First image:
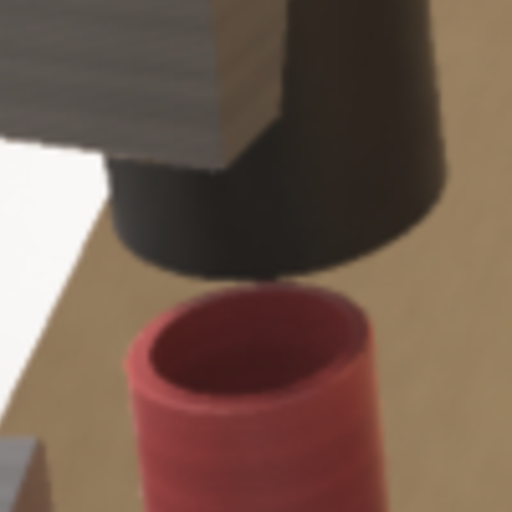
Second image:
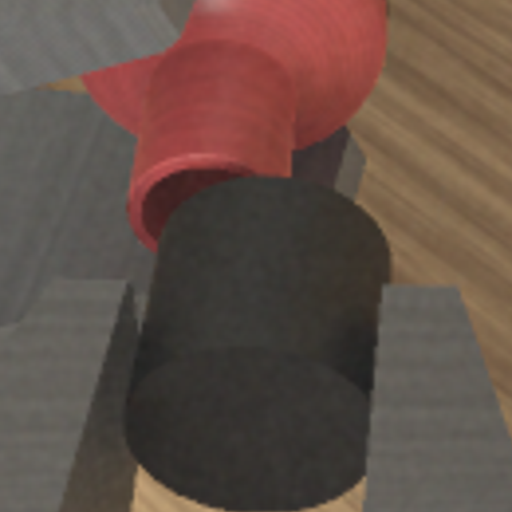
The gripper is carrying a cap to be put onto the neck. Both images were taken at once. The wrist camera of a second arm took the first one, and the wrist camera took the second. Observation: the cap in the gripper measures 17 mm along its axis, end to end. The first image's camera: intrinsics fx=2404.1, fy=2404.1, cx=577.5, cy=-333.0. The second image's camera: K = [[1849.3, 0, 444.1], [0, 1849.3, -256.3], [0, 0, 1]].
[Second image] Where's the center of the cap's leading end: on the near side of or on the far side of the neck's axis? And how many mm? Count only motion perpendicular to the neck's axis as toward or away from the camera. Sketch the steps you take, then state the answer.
The second image: leading end at (275, 257), neck at (207, 214)
The first image: leading end at (281, 195), neck at (250, 340)
Let g be the gap along the axis, d the offset away from the second image's camera, and s the offset to the right in the second image
s ≈ 5.9 mm
In the second image it looks 2.8 mm out along the axis: 0.72 g + 0.69 d - 0.02 s = 2.8
In the first image it looks 7.6 mm out along the axis: 0.87 g - 0.32 d + 0.38 s = 7.6
Solving: g = 5.6 mm, d = -1.6 mm
Final answer: Near side, 1.6 mm
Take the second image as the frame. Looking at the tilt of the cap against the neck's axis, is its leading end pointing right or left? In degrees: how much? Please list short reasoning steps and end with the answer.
Leading end at (275, 257)
10 mm back along its center line: (262, 357)
If it were straight, that would be at (267, 357)
The difference has a component of 5.7 px left
At about 13.18 px/mm, that's 5.7 / 13.18 = 0.4 mm
Its back end leans asin(0.4 / 10) = 2° that way, so its leading end points right
Final answer: Right, 2°
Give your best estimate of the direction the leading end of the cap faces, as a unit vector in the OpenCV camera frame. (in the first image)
[0.08, 0.95, 0.29]
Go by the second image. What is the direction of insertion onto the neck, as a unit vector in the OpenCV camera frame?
[-0.02, -0.53, 0.85]
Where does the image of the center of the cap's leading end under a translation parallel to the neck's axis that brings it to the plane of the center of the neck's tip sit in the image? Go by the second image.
(279, 206)
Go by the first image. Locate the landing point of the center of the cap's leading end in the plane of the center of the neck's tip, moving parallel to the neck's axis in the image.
(290, 284)
